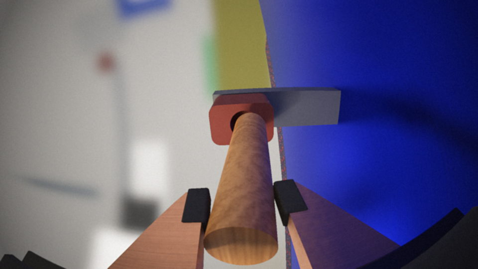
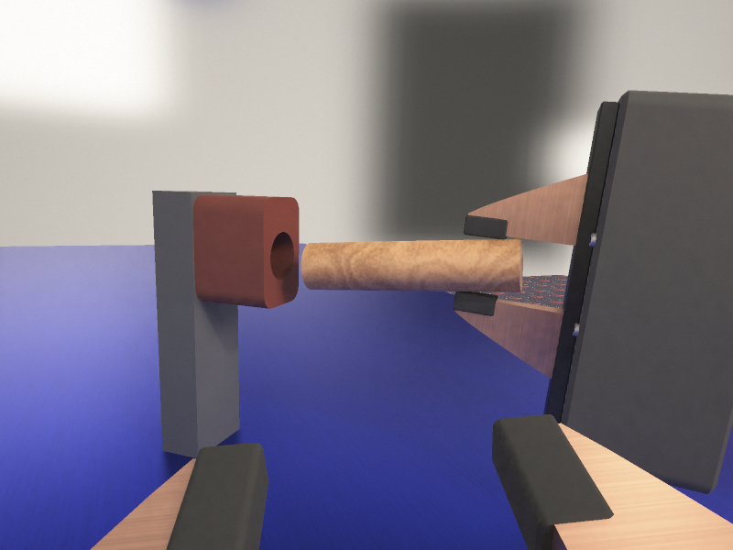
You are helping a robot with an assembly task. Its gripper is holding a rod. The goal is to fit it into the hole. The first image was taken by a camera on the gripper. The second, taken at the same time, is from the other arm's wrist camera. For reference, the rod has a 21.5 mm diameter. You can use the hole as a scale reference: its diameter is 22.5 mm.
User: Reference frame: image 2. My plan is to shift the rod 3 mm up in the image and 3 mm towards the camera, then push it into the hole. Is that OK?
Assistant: Not yet. Swing the rod's tail end 4 degrees down in the image, pivoting on its tip. Then make that move, and slide it straight in.
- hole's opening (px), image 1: (244, 124)
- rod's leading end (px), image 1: (250, 127)
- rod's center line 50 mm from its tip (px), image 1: (247, 167)
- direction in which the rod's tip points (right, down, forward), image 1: [0.08, -0.40, 0.91]
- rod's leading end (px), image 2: (311, 266)
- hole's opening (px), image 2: (282, 256)
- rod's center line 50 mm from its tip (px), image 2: (417, 265)
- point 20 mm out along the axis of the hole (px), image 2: (322, 259)
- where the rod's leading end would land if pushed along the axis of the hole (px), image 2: (285, 264)
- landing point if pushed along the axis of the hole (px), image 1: (249, 121)
